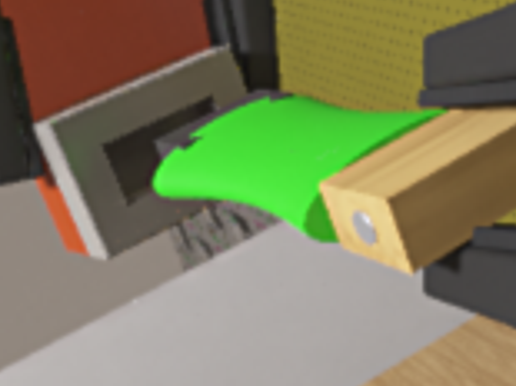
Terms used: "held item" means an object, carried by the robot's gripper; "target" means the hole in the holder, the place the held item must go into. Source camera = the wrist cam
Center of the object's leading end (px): (215, 140)
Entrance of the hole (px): (171, 149)
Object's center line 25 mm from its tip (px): (293, 153)
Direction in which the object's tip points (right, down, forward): [-0.52, -0.09, 0.85]
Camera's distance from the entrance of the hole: 18.2 cm
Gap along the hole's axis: 12 mm
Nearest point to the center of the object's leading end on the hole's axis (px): (198, 148)
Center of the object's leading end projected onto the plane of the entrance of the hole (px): (187, 141)
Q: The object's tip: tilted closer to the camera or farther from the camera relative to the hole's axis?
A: Closer
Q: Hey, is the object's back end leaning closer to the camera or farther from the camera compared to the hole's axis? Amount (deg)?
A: 2° farther
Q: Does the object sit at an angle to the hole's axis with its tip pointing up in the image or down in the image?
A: Up
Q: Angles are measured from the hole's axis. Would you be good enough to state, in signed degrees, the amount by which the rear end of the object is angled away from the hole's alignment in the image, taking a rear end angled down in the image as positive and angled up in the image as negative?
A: +6°
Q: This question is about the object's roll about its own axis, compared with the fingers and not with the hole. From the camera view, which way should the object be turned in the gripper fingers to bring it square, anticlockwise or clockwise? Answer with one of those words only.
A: clockwise
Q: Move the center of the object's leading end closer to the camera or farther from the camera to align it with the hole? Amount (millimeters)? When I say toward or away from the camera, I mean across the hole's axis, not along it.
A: 3 mm closer
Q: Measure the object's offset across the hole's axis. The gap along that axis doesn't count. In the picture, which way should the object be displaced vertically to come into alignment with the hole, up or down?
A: Down
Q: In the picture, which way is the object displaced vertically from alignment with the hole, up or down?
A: Up
